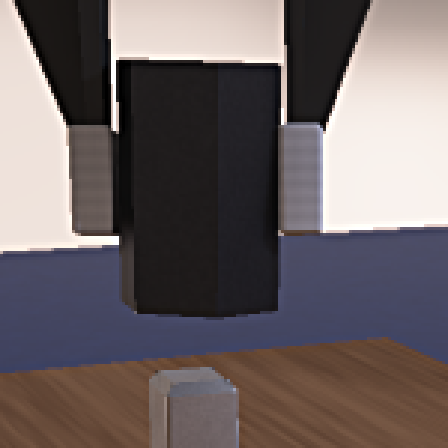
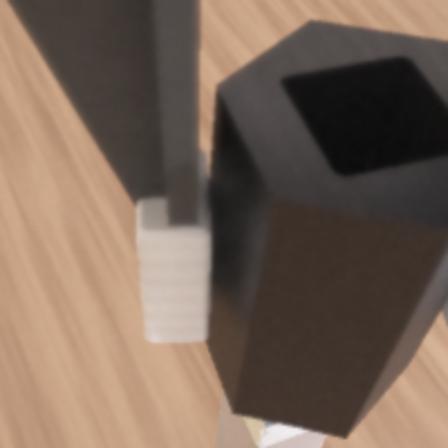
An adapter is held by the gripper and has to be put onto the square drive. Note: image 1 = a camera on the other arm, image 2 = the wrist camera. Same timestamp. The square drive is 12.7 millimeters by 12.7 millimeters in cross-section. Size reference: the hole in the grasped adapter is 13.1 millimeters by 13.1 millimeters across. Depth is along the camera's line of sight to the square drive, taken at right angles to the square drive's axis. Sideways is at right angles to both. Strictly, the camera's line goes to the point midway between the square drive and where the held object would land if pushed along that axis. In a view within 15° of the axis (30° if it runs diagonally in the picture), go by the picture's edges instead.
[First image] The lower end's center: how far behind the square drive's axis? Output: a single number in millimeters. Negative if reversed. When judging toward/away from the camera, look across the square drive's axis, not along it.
+1.3

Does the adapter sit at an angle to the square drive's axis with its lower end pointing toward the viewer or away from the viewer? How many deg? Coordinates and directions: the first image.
Toward, 3 degrees

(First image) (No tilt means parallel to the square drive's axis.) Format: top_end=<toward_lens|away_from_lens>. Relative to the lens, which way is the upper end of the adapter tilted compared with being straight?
top_end=away_from_lens

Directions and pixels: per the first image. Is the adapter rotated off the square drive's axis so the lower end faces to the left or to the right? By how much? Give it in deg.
Left, 1 degree

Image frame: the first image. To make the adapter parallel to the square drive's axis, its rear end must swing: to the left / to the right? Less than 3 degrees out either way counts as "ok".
ok

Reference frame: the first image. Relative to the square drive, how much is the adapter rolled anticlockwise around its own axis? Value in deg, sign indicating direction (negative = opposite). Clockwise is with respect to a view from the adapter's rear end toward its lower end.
-4

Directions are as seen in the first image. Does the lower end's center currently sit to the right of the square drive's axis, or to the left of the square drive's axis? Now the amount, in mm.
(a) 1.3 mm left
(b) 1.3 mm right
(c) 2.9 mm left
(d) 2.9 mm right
b

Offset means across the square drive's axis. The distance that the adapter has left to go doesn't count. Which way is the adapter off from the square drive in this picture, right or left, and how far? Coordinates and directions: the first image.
Right, 1.3 mm
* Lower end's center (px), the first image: (198, 306)
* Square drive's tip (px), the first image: (192, 375)
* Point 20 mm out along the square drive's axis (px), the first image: (189, 256)
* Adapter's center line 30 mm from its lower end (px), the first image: (198, 119)
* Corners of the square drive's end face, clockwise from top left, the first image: (154, 370), (212, 366), (230, 380), (171, 384)
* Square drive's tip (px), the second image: (281, 390)
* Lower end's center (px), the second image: (301, 344)
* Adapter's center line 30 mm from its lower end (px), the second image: (352, 183)
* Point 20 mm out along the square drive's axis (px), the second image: (302, 322)
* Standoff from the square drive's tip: 11.6 mm
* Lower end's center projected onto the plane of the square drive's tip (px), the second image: (288, 381)
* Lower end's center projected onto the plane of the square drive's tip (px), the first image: (200, 373)
